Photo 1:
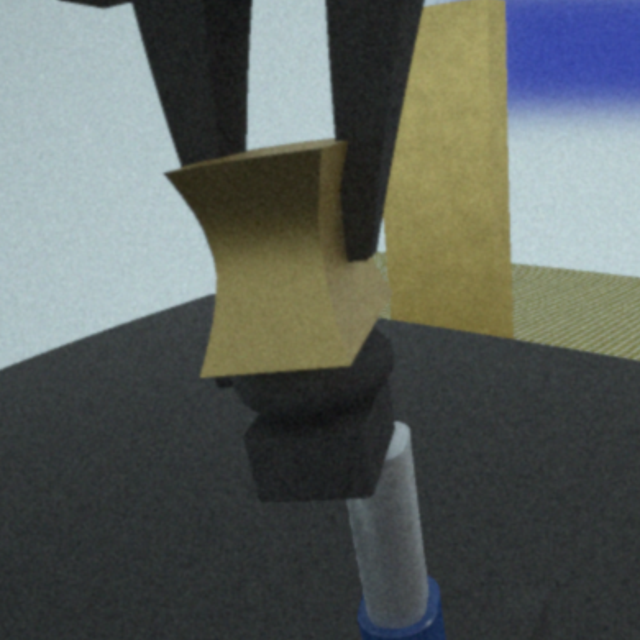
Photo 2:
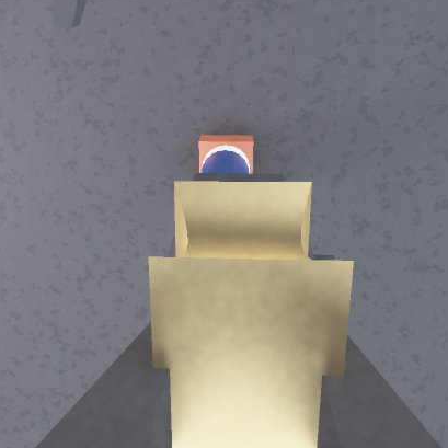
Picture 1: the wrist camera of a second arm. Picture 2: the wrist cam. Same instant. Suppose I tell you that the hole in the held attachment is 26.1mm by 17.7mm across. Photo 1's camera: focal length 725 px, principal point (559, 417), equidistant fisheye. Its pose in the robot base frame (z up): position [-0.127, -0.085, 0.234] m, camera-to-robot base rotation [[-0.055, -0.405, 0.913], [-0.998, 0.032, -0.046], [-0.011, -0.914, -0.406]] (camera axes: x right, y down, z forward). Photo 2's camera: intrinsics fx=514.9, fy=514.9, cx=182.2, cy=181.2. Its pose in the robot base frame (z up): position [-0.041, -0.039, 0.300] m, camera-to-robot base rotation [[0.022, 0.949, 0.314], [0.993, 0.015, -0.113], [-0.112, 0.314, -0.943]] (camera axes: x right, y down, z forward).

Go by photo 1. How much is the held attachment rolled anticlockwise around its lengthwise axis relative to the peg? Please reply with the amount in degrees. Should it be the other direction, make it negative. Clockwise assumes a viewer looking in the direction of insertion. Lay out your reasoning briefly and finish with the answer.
Across its leading end, its midline runs from (278, 464) to (385, 459)
Matched to the peg, that would run from (278, 464) to (385, 459)
So it's rolled about 0°
Answer: 0

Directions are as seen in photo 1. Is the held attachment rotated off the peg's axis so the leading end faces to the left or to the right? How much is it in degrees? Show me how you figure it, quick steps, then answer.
Leading end at (331, 462)
50 mm back along its center line: (295, 251)
If it were straight, that would be at (303, 249)
The difference has a component of 7.9 px to the left
At about 4.68 px/mm, that's 7.9 / 4.68 = 1.7 mm
Its tail end leans asin(1.7 / 50) = 2° that way, so its leading end points to the right
Answer: 2° right

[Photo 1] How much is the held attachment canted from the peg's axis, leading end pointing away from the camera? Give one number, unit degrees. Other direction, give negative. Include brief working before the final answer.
Leading end at (331, 462)
50 mm back along its center line: (295, 251)
If it were straight, that would be at (303, 249)
The difference has a component of 0.5 px nearer to the camera
At about 0.79 px/mm, that's 0.5 / 0.79 = 0.6 mm
Its tail end leans asin(0.6 / 50) = 1° that way, so its leading end points further from the camera
Answer: 1

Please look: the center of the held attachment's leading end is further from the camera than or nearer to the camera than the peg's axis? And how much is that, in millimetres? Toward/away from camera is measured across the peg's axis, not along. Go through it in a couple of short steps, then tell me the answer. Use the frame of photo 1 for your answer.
Photo 1: leading end at (331, 462), peg at (375, 440)
Photo 2: leading end at (238, 229), peg at (214, 277)
Let g be the gap along the axis, d the offset away from photo 1's camera, and s the offset to the right in photo 1
s ≈ -11.5 mm
In photo 1 it looks -3.6 mm out along the axis: 0.91 g + 0.42 d + 0.01 s = -3.6
In photo 2 it looks -14.6 mm out along the axis: 0.48 g + 0.82 d + 0.31 s = -14.6
Solving: g = 3.3 mm, d = -15.4 mm
Answer: 15.4 mm nearer
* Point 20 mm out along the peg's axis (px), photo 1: (366, 367)
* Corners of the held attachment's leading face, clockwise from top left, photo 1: (297, 432), (396, 426), (373, 498), (256, 503)
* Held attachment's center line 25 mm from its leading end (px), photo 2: (239, 267)
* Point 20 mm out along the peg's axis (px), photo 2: (211, 312)
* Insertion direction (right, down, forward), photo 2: [0.11, -0.31, 0.94]
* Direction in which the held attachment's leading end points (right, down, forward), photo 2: [0.08, -0.29, 0.95]
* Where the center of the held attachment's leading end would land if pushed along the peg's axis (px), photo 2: (238, 225)
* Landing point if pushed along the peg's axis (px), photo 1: (333, 474)

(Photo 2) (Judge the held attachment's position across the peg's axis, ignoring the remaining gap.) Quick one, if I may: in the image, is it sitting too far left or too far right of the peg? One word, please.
right

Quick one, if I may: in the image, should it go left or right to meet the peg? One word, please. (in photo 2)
left
